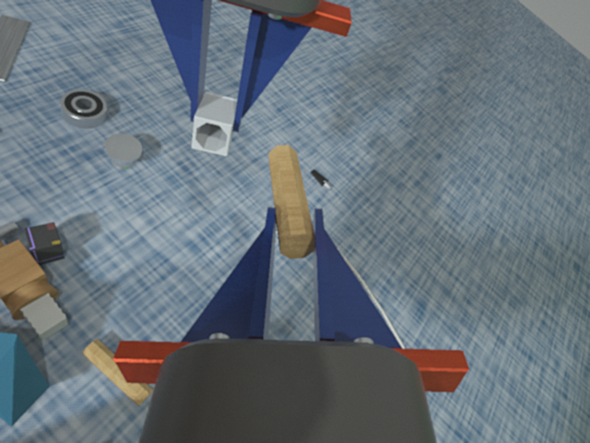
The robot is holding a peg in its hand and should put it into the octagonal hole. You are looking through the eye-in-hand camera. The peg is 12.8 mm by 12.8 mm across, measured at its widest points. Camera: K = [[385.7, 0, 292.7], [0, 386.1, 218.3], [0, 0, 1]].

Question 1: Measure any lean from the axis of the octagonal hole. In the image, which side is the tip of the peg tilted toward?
Left

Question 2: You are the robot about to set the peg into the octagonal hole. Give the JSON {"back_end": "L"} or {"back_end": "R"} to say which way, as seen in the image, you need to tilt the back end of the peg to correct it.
{"back_end": "L"}

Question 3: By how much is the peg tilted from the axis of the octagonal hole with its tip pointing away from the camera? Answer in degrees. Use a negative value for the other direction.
0

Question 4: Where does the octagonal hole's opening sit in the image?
x=211, y=137

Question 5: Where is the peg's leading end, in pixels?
x=282, y=157

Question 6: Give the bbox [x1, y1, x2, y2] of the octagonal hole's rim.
[195, 122, 227, 151]

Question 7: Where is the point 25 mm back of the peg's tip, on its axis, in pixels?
x=288, y=191

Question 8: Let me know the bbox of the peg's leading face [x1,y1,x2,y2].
[268, 145, 296, 168]

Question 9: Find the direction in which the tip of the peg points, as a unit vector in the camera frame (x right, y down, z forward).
[-0.12, -0.69, 0.72]

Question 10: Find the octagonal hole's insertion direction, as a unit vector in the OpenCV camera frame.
[0.02, -0.66, 0.75]

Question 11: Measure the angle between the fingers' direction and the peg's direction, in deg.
8

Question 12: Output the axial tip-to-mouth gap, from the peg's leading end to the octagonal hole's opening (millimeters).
3.9

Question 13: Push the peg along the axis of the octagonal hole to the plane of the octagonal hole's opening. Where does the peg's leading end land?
x=282, y=152

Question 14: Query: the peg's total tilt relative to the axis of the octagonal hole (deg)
8
